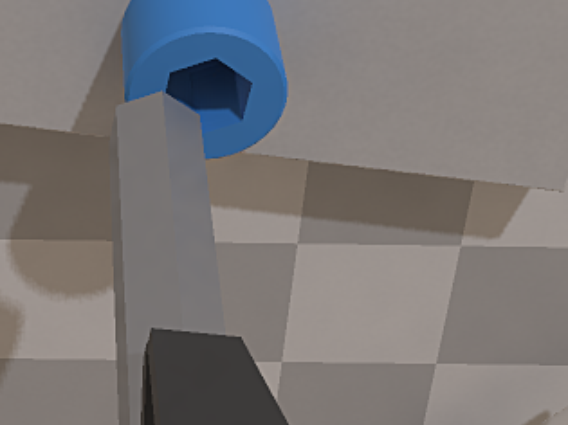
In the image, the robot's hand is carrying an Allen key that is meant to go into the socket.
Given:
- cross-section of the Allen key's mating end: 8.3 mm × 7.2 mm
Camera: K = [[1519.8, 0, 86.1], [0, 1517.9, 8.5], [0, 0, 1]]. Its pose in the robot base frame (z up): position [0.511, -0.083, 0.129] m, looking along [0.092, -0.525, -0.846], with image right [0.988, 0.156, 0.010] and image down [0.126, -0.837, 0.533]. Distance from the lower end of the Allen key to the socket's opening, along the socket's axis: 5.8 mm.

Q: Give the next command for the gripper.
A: Shift the Allen key 5 mm right and 2 mm away from the camera. Then guide it straight in.

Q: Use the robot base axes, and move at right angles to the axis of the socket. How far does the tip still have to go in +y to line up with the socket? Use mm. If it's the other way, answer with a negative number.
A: 0

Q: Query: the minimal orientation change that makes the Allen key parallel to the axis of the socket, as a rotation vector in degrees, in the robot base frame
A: [-1, 0, 0]

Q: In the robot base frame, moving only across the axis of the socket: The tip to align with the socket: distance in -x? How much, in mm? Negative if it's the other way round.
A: -5

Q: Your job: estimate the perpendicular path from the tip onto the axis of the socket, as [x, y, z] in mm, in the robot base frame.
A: [5.2, -0.3, 0.0]

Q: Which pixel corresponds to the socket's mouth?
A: (206, 97)

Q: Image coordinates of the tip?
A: (153, 126)

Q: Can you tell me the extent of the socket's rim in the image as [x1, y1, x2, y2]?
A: [162, 59, 251, 133]

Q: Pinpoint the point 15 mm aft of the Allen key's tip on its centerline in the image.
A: (162, 243)

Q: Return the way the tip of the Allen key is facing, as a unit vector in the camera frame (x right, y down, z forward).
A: [-0.01, -0.55, 0.84]

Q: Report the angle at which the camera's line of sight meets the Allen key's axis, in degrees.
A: 38

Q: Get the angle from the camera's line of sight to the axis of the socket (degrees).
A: 36

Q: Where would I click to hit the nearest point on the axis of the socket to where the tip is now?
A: (211, 135)

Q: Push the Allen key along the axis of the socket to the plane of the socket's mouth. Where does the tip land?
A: (150, 87)

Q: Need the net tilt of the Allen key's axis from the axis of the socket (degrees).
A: 1
